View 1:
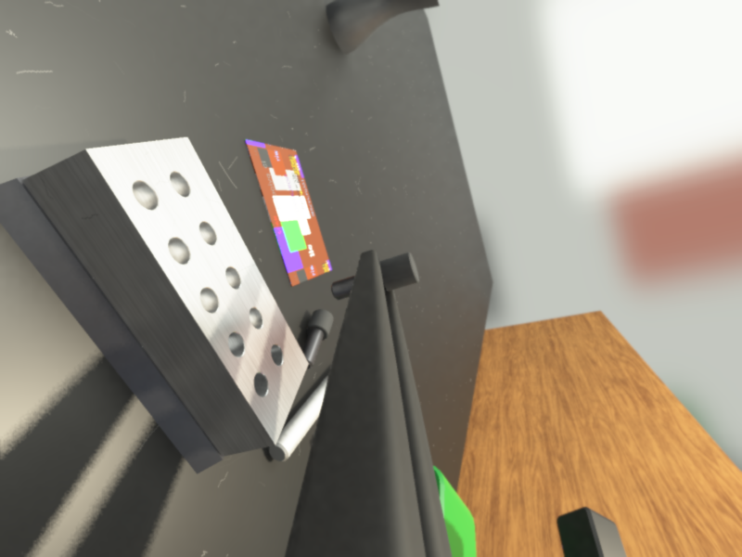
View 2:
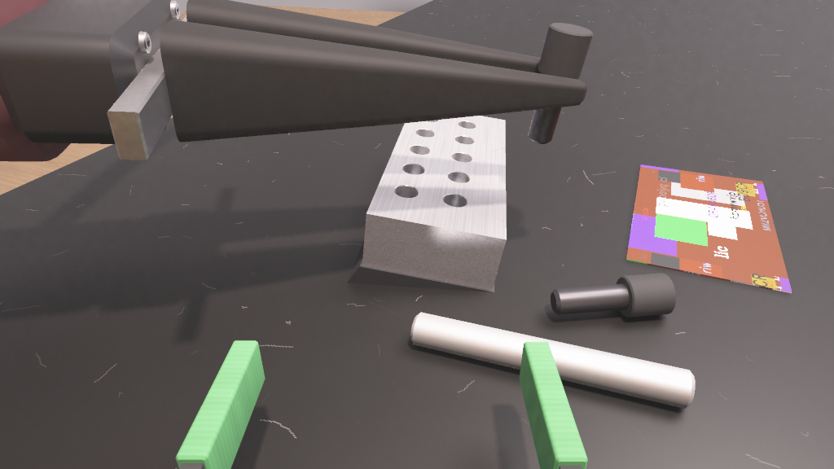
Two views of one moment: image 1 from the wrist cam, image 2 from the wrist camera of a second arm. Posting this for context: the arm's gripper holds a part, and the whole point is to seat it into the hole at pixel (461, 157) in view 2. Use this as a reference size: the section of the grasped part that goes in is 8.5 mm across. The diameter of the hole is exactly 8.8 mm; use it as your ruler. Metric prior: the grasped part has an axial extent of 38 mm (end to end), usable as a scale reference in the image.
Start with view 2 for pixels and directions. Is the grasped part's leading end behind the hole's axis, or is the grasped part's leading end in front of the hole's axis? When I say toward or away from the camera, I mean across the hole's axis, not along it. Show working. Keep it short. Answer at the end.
View 2: tip at (538, 140), hole at (461, 157)
View 1: tip at (334, 291), hole at (233, 277)
Let g be the gap along the axis, d the offset away from view 2's camera, and s the offset to the right in view 2
s ≈ 27.3 mm
In view 2 it looks 10.8 mm out along the axis: 0.9 g + 0.43 d - 0.03 s = 10.8
In view 1 it looks 20.4 mm across the axis (down is positive): -0.99 d - 0.15 s = 20.4
Solving: g = 24.7 mm, d = -24.7 mm
So: In front
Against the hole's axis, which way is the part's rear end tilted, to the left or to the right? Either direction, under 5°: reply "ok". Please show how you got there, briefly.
Tip at (538, 140)
30 mm back along its center line: (564, 53)
If it were straight, that would be at (563, 53)
The difference has a component of 0.1 px to the right
At about 3.19 px/mm, that's 0.1 / 3.19 = 0.0 mm
Its rear end leans asin(0.0 / 30) = 0° that way
So: ok
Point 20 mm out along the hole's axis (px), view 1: (280, 261)
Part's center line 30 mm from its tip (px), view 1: (397, 272)
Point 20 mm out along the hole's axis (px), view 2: (470, 112)
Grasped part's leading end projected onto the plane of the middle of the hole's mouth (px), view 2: (521, 199)
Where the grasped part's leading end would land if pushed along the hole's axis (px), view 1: (285, 306)
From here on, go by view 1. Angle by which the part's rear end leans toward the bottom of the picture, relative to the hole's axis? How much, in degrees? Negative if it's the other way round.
0
